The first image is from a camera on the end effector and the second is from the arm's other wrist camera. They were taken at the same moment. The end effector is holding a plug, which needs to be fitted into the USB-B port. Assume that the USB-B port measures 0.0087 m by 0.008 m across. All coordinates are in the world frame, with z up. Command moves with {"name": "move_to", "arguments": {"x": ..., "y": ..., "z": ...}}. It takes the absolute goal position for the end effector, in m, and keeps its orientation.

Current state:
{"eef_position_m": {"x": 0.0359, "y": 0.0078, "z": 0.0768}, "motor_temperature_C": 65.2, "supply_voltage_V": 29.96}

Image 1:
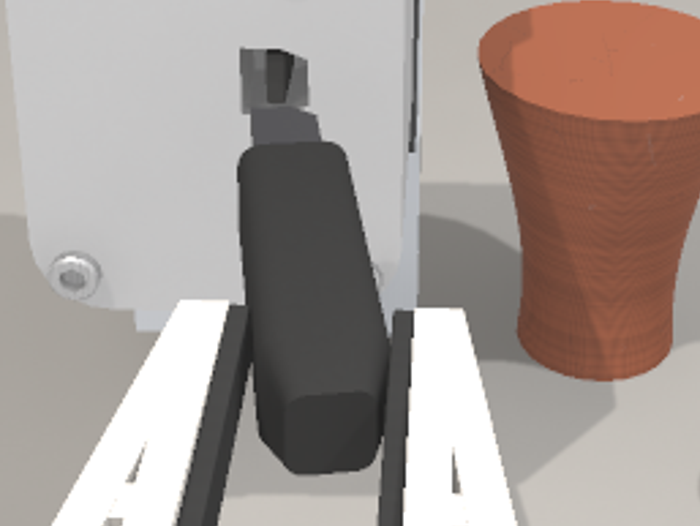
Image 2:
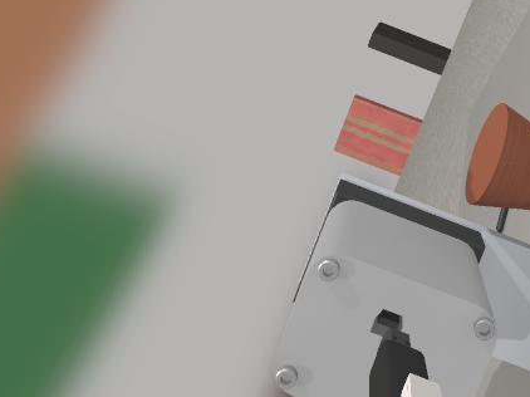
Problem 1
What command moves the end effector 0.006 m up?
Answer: {"name": "move_to", "arguments": {"x": 0.0359, "y": 0.0078, "z": 0.0828}}
